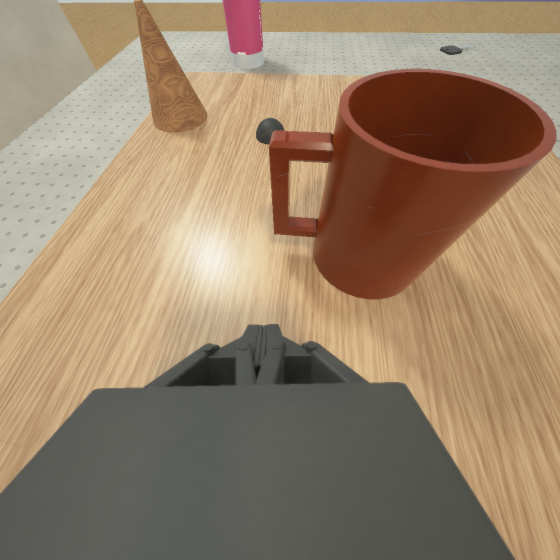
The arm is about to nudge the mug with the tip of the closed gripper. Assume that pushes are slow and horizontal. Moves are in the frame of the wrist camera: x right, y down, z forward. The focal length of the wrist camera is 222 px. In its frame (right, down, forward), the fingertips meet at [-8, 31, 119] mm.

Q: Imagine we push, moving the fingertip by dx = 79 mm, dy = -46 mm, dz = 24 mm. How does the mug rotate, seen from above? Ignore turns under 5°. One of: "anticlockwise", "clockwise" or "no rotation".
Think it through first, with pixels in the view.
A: The push goes from [264, 338] to [389, 256].
In the view, it goes mostly right.
The center of mass is at [373, 211]. Projected to the push's height, it's at [361, 239].
The push's line passes below the center of mass.
Pushing right, below the center of mass, turns it counterclockwise.
Answer: anticlockwise
